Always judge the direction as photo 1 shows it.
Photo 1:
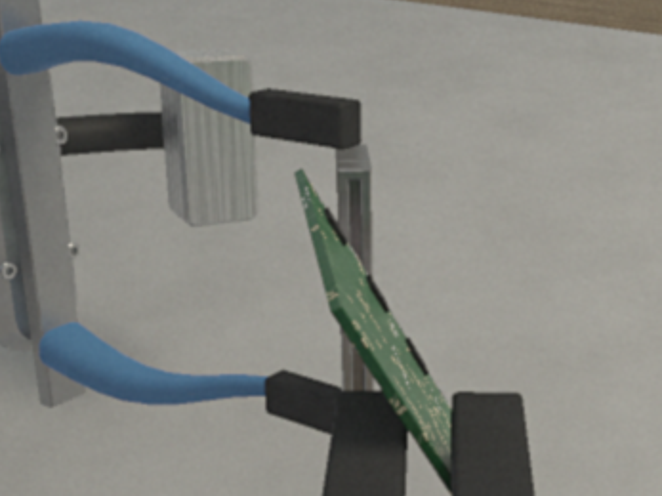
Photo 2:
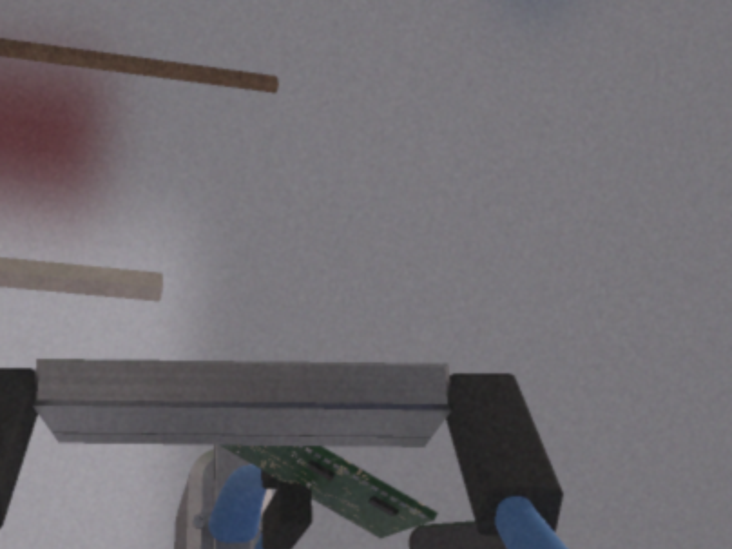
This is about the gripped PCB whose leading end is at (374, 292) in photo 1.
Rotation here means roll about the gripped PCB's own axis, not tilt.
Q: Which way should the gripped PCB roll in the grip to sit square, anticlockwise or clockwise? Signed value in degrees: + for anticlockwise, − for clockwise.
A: -29
